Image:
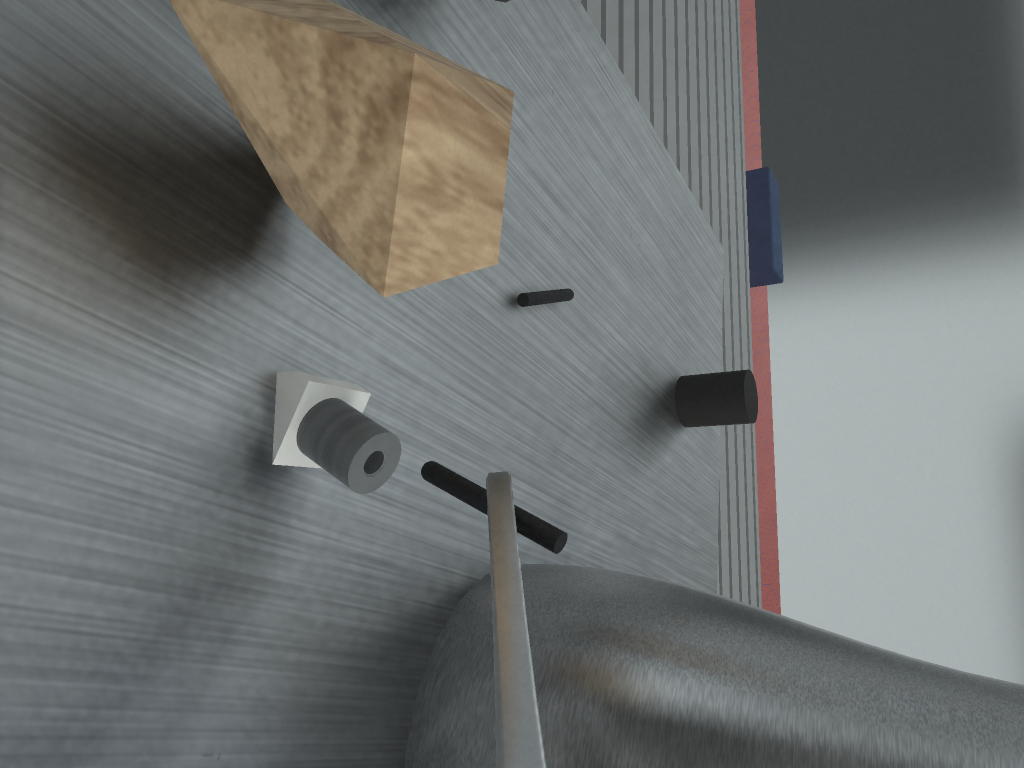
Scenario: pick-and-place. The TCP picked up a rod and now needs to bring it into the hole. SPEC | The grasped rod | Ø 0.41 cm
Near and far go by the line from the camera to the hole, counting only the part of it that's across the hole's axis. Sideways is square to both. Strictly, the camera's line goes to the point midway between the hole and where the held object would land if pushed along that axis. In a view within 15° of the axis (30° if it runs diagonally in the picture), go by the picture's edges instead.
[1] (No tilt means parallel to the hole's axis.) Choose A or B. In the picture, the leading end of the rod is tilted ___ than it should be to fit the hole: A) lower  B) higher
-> A
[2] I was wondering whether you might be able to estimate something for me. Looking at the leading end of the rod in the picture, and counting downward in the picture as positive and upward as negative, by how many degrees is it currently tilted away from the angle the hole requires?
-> +4°
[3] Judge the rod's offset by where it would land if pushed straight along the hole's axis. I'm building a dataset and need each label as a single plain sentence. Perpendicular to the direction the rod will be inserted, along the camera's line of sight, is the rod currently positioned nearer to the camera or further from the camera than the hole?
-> It is positioned further from the camera.
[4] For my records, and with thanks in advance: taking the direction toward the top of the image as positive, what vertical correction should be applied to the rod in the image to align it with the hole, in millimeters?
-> -5 mm
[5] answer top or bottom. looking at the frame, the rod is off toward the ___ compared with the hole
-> top
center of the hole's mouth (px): (375, 463)
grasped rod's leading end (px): (424, 467)
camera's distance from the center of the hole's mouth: 15.1 cm
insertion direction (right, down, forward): [-0.75, -0.41, 0.52]
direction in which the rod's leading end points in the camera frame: [-0.78, -0.34, 0.53]
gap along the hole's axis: 3 mm
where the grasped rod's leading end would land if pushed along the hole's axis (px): (414, 460)
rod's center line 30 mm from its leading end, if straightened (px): (540, 545)
